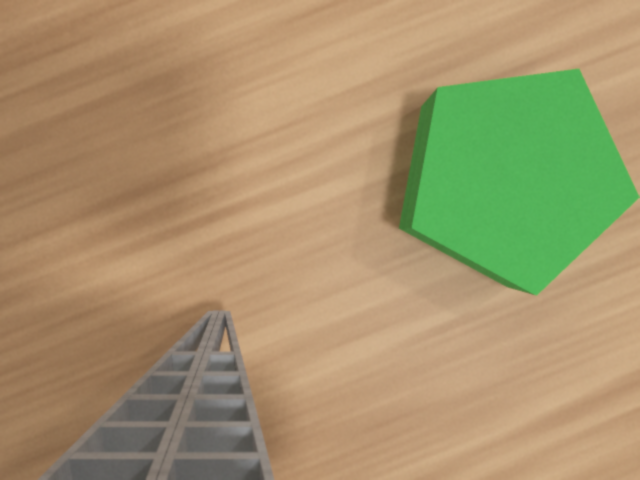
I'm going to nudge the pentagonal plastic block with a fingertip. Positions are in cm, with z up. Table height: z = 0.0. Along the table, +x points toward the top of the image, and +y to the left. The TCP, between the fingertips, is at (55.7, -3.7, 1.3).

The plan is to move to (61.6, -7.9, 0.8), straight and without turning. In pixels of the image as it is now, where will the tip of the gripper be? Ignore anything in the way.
(368, 107)

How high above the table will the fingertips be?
0.8 cm

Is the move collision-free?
Yes

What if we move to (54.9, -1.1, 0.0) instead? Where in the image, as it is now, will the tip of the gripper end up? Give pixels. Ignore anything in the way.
(140, 336)

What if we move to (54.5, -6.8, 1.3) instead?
(331, 357)
